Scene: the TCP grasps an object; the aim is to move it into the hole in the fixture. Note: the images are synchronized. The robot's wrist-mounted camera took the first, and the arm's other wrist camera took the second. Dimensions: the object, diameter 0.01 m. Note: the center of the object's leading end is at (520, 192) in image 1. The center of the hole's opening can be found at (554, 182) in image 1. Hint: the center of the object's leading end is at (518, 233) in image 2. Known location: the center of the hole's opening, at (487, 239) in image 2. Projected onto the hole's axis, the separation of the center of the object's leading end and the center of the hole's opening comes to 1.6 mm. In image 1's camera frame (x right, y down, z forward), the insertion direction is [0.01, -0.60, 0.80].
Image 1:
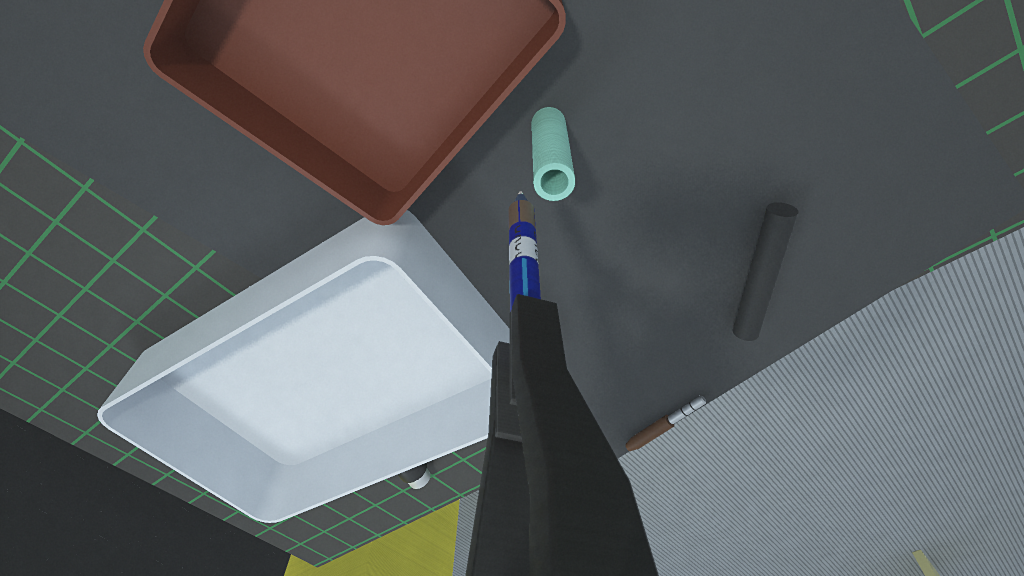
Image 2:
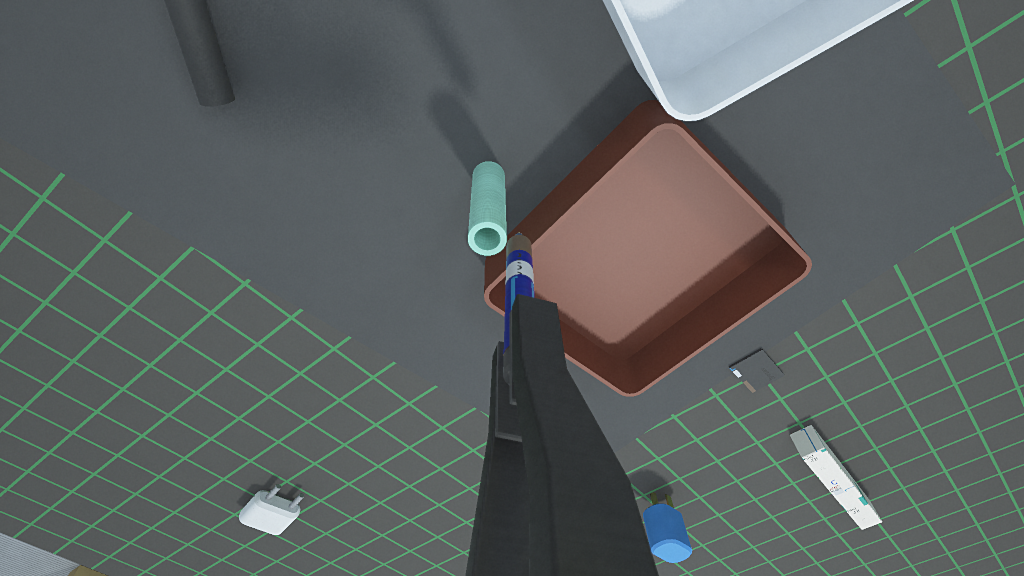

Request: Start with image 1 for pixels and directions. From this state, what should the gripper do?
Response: Tilt the object's rear end 6.2° toward the viewer, pivoting on its leading end. Shift the object 13.7 mm to the right and 2.7 mm toward the viewer. Then guide it straight in.
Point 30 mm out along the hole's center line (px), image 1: (558, 220)
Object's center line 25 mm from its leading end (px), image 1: (522, 230)
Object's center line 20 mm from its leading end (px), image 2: (519, 254)
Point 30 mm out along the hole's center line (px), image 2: (486, 279)
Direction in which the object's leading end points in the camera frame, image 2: [0.00, -0.49, 0.87]
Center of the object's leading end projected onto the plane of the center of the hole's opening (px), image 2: (518, 231)
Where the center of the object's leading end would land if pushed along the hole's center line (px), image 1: (520, 190)
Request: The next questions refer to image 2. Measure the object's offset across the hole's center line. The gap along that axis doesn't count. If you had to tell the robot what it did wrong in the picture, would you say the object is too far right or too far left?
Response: I'd say it's too far right.
